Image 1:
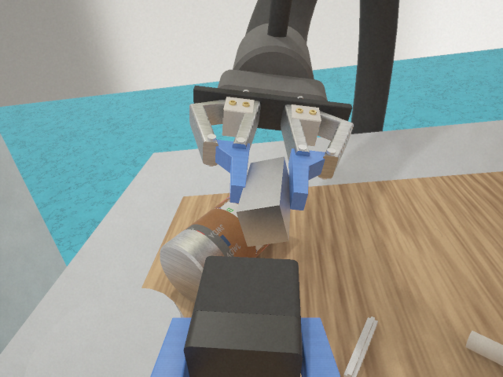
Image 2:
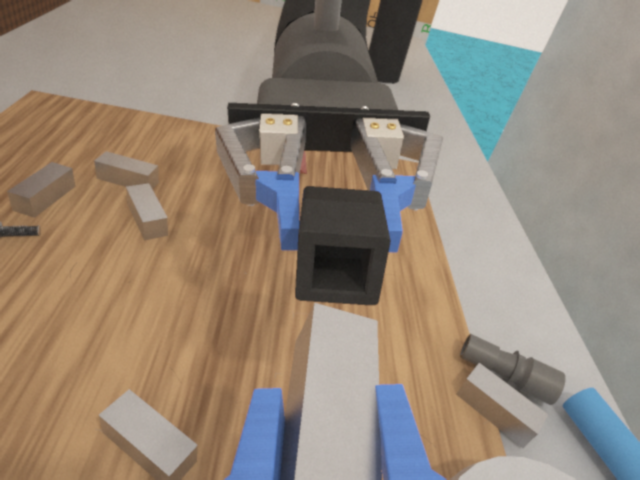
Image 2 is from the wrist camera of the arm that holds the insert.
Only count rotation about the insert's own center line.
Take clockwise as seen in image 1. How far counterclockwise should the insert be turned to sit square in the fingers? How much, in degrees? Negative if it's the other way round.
-21
